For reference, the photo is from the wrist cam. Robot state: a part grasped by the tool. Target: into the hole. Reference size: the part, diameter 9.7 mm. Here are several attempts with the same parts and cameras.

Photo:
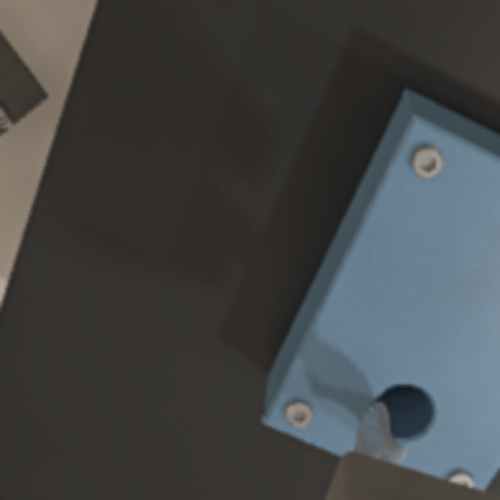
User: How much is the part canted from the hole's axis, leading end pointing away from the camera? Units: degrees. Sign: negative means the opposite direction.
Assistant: 4

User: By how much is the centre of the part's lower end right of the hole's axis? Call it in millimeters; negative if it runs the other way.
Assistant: -5.1

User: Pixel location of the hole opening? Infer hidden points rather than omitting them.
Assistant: (402, 413)

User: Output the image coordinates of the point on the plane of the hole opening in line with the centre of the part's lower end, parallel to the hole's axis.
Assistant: (376, 422)

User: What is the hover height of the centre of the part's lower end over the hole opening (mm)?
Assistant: 1.4 mm

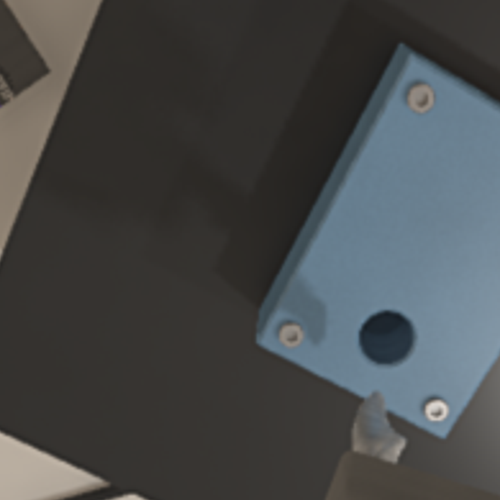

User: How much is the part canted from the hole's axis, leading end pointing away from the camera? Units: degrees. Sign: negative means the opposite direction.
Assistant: -1

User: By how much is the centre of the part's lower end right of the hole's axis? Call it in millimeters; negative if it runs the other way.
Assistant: -5.0

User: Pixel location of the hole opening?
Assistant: (386, 338)

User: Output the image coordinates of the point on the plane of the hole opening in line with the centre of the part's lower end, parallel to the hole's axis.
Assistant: (367, 368)

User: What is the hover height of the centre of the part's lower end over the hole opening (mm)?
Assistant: 25.0 mm

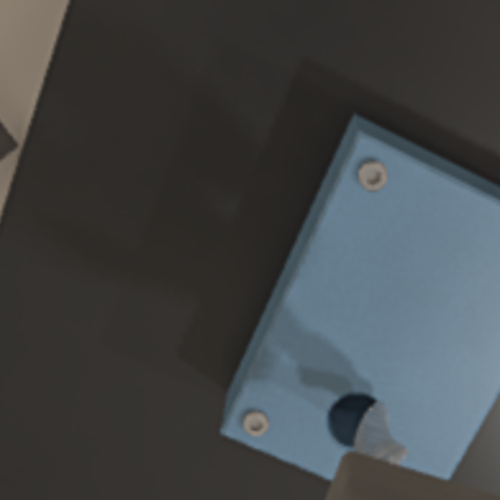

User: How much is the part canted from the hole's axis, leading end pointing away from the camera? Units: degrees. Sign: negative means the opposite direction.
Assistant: 0

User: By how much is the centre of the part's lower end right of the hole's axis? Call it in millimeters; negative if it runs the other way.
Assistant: 3.9

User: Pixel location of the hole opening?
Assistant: (356, 422)

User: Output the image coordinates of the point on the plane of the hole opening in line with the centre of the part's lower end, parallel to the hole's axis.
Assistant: (375, 414)

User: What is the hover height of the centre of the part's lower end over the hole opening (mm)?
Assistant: 6.0 mm

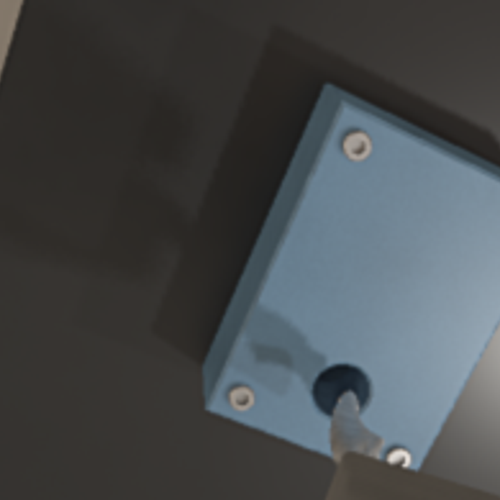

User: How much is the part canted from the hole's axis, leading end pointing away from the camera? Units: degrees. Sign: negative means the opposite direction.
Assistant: 0

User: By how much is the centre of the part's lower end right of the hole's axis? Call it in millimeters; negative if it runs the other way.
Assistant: -0.4

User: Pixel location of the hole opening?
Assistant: (341, 392)

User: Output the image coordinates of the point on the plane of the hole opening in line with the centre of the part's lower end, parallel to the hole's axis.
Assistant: (339, 393)

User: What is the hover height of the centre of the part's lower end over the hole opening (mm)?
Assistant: 10.3 mm

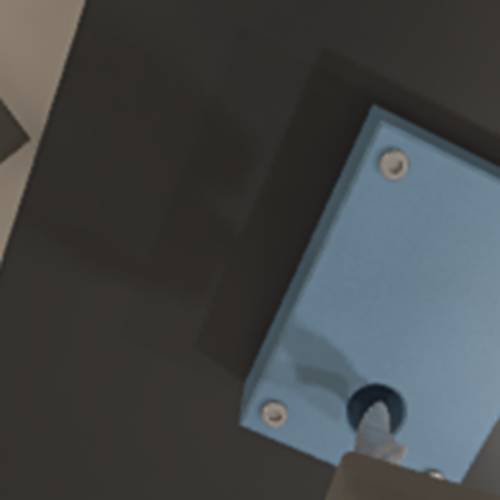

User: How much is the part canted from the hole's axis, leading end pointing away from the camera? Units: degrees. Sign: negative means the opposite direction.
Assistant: 0

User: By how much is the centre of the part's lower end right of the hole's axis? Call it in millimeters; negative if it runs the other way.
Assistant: 0.0

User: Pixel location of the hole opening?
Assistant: (375, 412)

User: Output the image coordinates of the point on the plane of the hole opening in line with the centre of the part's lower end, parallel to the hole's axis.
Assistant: (375, 412)

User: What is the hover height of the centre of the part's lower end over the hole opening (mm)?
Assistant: 6.7 mm

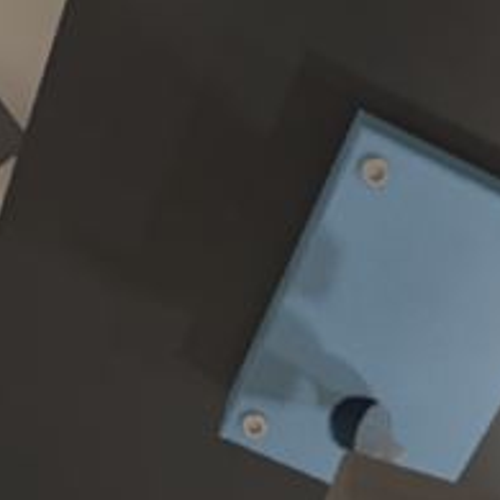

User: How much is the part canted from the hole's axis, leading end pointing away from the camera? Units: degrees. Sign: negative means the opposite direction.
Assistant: 0

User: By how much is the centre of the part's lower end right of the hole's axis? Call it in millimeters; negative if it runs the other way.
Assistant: 3.6

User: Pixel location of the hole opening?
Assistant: (358, 425)

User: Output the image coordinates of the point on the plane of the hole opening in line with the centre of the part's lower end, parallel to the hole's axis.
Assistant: (377, 425)

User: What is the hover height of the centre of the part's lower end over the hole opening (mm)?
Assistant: 0.2 mm

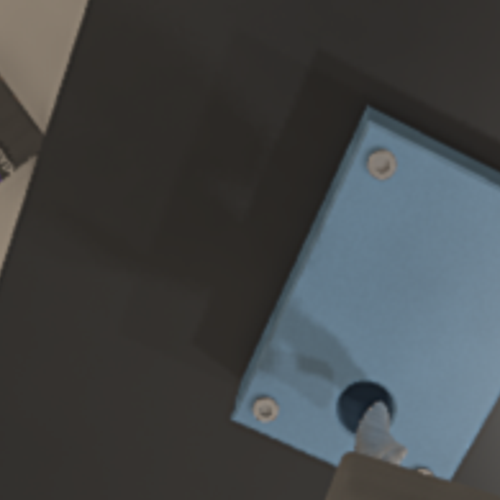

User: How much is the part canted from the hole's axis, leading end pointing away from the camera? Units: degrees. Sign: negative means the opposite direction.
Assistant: -1

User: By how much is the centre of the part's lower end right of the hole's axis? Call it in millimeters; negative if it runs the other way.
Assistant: 2.3

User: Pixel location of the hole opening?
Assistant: (364, 409)

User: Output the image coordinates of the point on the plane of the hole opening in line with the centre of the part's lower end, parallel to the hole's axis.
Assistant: (376, 407)

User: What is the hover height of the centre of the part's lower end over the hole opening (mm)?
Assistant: 9.6 mm
